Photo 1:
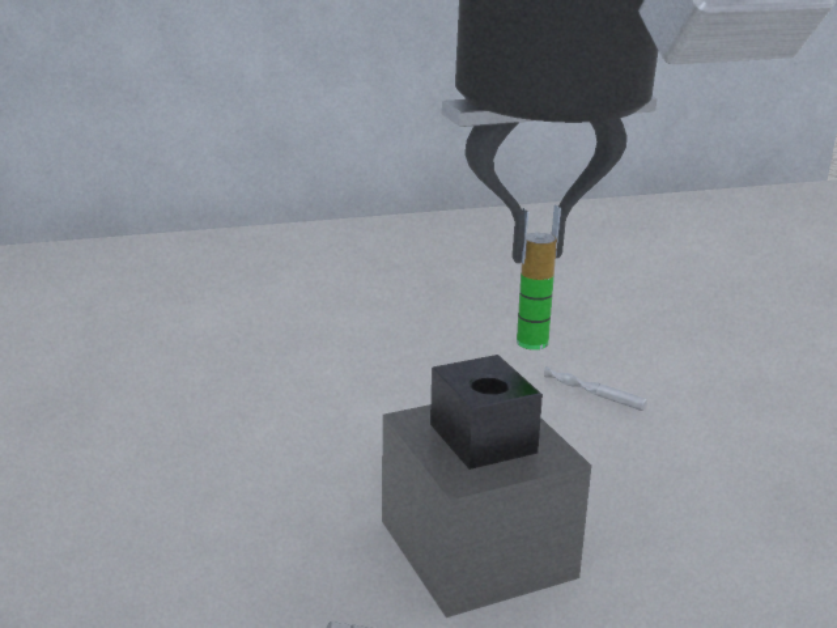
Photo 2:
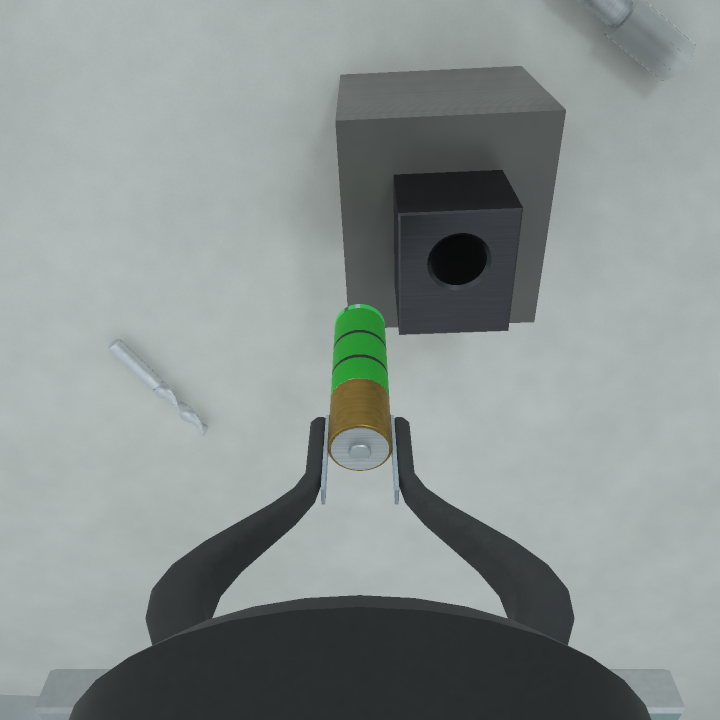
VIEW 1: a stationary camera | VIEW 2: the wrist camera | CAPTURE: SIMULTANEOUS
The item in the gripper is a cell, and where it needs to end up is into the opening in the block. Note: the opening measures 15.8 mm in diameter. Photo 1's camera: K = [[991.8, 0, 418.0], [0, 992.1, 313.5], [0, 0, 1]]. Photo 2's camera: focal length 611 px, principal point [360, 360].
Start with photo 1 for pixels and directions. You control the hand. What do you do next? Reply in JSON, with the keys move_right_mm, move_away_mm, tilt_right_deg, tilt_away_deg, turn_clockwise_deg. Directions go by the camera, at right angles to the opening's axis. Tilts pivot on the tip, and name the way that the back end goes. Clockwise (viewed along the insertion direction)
{"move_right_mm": -17.2, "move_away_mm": -27.1, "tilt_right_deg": 0, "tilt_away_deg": 0, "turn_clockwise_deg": 0}
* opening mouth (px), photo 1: [490, 384]
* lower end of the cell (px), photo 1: [532, 343]
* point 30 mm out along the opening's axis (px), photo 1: [493, 320]
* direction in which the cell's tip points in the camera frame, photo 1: [-0.02, 0.91, 0.42]
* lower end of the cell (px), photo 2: [359, 324]
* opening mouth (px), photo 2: [459, 262]
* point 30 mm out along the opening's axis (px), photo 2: [475, 321]
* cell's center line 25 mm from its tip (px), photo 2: [359, 379]
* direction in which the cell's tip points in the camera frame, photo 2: [0.00, -0.60, 0.80]
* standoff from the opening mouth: 7 mm
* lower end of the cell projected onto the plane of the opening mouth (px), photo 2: [359, 311]
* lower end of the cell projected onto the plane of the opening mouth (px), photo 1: [531, 358]
